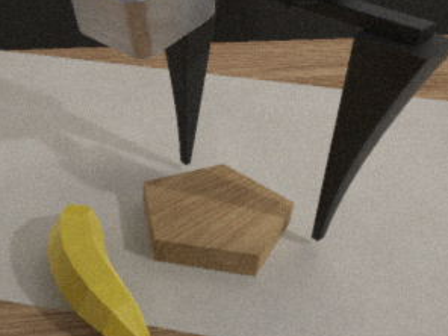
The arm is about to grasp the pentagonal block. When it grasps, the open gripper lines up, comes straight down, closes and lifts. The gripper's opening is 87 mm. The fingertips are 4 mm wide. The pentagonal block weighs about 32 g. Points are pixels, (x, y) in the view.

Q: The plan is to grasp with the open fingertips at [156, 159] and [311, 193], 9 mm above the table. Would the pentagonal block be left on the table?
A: Yes.
